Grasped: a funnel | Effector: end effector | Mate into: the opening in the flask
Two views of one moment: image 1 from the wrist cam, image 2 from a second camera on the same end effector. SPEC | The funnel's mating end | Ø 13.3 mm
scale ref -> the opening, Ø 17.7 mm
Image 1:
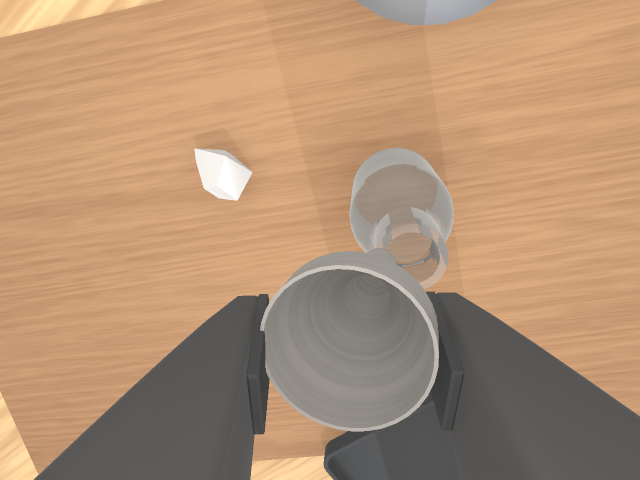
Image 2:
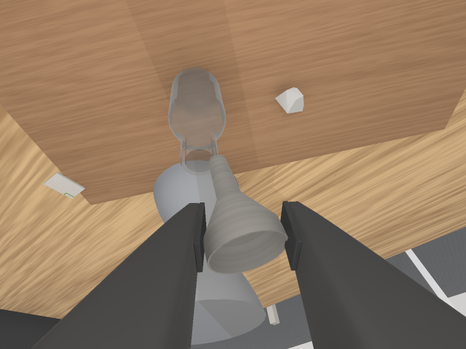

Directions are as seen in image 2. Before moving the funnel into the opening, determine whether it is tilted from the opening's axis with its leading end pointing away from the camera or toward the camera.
toward
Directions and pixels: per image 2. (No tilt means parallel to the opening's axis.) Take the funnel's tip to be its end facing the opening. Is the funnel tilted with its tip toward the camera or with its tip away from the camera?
It's tilted 4° with its tip toward the camera.
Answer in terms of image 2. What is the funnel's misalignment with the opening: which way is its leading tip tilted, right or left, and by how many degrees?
Left, 8 degrees
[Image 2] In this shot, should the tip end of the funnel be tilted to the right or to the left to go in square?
It should be tilted to the right.
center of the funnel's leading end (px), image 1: [379, 264]
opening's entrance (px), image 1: [411, 258]
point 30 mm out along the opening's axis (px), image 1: [421, 299]
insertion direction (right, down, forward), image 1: [0.09, -0.33, 0.94]
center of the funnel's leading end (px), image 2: [217, 161]
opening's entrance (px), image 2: [199, 161]
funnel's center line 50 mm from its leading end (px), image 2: [242, 233]
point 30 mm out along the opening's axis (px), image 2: [201, 197]
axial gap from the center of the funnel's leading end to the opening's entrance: 3.0 mm
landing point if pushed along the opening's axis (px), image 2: [216, 158]
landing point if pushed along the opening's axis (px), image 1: [379, 260]
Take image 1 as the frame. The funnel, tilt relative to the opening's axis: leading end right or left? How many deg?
right, 7 degrees
